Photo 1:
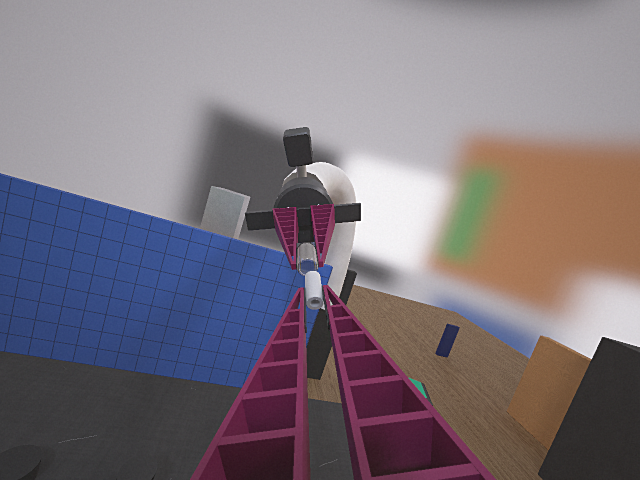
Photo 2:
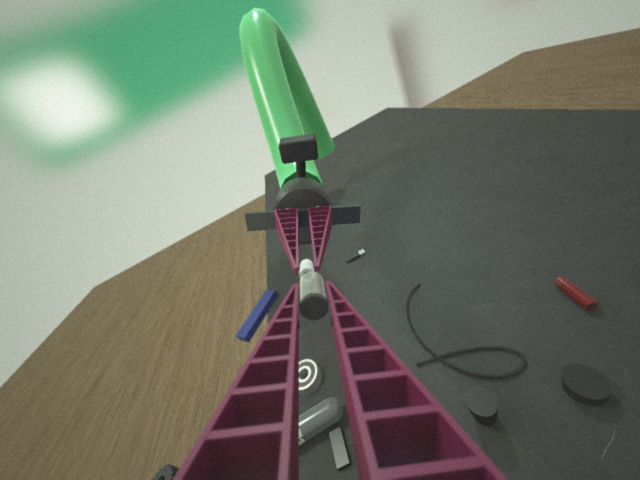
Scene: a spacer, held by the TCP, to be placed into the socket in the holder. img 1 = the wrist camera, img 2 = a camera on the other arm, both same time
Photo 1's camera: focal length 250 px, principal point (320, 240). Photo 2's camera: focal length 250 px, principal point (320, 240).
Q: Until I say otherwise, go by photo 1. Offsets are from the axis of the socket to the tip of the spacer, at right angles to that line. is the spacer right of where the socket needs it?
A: yes
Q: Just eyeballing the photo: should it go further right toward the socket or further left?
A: It should go further left.
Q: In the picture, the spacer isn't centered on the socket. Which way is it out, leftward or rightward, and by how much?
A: Rightward, 2.7 mm
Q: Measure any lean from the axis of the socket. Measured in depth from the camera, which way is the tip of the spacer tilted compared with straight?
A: Toward the camera
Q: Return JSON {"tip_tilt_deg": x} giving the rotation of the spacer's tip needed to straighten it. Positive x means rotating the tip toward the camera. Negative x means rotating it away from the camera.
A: {"tip_tilt_deg": -7}
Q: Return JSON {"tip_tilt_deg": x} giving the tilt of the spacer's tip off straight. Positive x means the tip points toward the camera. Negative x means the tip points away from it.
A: {"tip_tilt_deg": 7}
